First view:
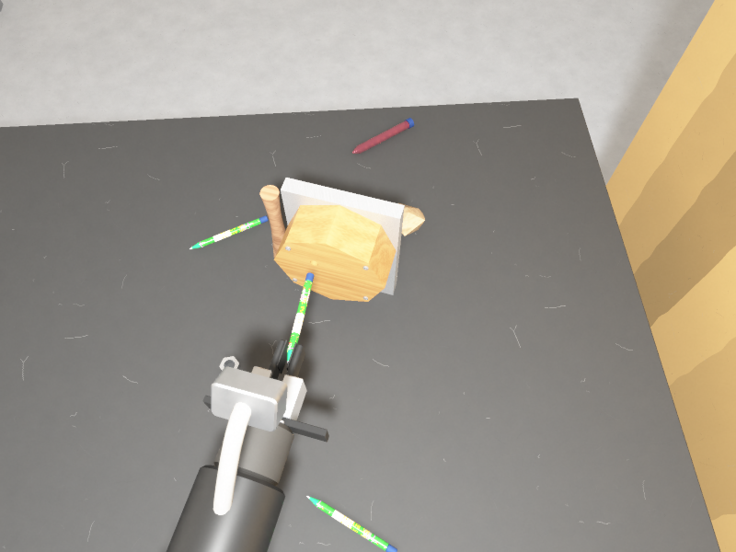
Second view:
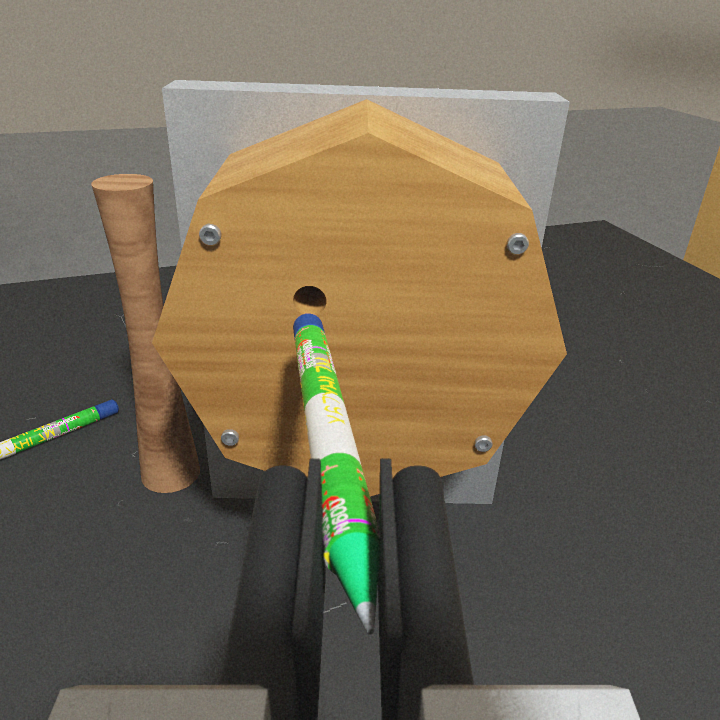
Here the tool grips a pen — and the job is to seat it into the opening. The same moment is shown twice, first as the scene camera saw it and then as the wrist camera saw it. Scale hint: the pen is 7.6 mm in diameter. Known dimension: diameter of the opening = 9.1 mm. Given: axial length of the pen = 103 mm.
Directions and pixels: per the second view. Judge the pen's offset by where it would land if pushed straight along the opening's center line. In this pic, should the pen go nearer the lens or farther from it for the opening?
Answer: Nearer

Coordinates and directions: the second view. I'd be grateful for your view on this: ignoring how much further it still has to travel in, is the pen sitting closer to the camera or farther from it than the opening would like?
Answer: farther

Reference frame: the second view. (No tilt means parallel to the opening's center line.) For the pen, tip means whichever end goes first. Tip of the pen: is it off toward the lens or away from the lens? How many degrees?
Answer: Away from the lens, 11°

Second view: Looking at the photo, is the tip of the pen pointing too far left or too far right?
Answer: It's pointing too far left.
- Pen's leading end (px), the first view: (310, 274)
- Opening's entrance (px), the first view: (314, 263)
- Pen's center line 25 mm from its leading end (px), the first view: (305, 294)
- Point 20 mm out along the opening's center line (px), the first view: (307, 280)
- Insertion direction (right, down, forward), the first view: [0.28, -0.85, 0.45]
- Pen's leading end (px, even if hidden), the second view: (307, 326)
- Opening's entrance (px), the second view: (309, 300)
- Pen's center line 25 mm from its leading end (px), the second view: (315, 362)
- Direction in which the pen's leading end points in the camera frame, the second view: [-0.14, -0.37, 0.92]
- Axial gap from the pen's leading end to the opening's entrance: 12.6 mm
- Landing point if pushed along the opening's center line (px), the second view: (310, 304)
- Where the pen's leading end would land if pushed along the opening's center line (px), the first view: (314, 263)

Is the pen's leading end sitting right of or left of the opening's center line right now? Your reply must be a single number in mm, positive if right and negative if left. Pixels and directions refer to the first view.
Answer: 0.5
